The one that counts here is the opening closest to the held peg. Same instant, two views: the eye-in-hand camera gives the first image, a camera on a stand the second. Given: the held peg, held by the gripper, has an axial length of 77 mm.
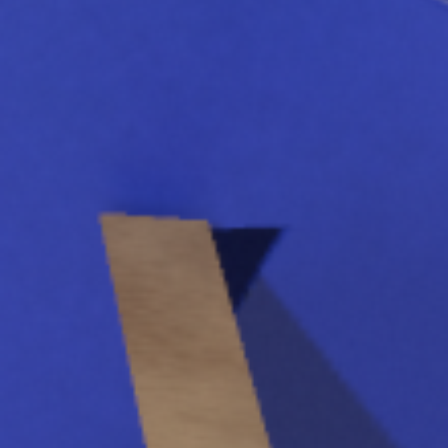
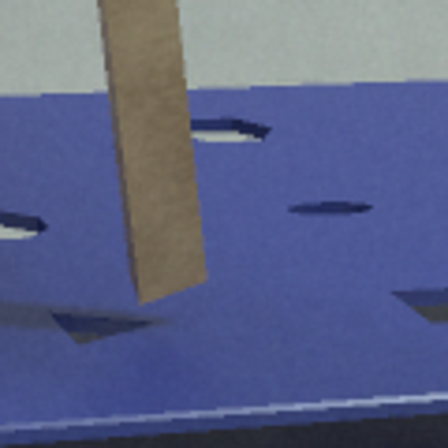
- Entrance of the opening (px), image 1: (220, 265)
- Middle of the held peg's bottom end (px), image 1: (148, 245)
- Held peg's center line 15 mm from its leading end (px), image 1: (174, 355)
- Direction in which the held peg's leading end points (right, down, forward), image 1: [-0.19, -0.39, 0.90]
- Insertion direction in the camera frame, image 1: [-0.06, -0.33, 0.94]
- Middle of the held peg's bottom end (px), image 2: (159, 288)
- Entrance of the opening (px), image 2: (94, 326)
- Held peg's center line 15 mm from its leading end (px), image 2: (141, 128)
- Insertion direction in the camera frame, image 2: [-0.04, 0.92, 0.39]
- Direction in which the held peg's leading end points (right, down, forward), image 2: [0.10, 0.89, 0.44]
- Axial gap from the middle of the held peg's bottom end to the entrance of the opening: 3.4 mm
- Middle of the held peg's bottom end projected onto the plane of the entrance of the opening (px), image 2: (158, 324)
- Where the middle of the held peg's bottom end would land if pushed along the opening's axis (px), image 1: (149, 224)
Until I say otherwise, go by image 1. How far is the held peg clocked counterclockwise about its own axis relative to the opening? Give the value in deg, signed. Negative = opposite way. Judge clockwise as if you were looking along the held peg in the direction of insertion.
-10
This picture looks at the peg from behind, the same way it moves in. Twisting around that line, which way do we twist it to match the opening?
Counterclockwise.
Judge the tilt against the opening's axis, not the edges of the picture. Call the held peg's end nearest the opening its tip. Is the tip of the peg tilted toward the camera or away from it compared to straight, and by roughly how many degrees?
Toward the camera, 4°
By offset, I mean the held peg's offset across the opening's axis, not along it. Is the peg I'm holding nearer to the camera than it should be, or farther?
It's nearer than it should be.
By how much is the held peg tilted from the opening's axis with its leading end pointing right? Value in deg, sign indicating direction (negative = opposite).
-8
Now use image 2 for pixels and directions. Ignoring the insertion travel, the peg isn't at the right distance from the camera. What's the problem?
It's too far from the camera.
